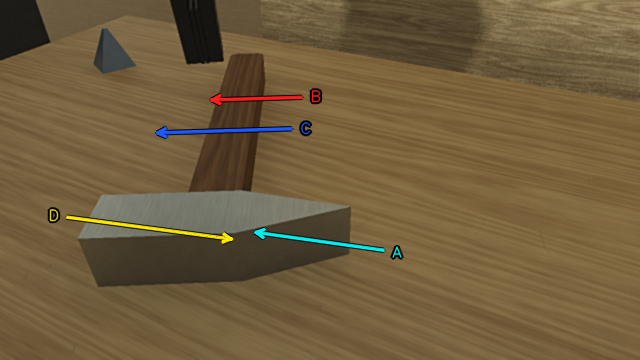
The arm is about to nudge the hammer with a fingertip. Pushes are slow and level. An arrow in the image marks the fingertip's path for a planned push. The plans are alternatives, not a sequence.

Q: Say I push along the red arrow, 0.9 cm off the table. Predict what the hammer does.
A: It slides, and turns counterclockwise by about 15° (seen from above).

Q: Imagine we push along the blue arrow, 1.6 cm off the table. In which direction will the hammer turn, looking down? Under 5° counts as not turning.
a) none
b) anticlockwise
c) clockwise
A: b
